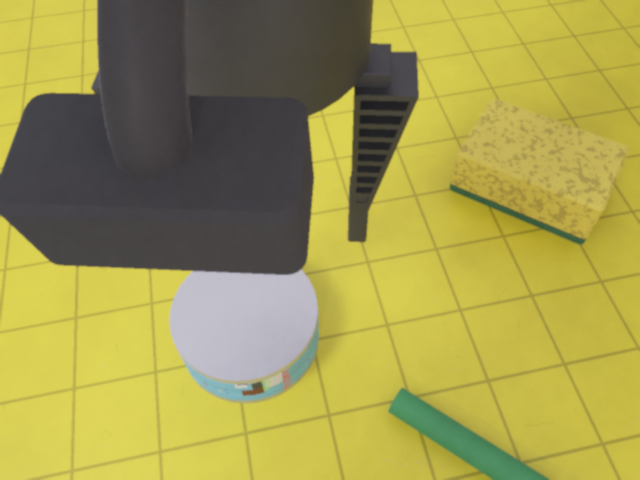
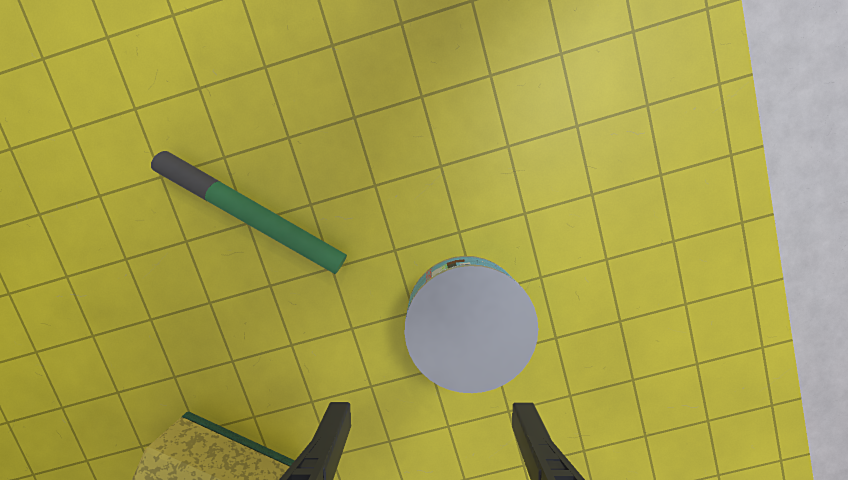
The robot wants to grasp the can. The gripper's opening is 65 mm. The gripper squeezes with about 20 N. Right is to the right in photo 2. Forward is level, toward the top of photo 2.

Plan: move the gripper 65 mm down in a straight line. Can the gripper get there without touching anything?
Yes
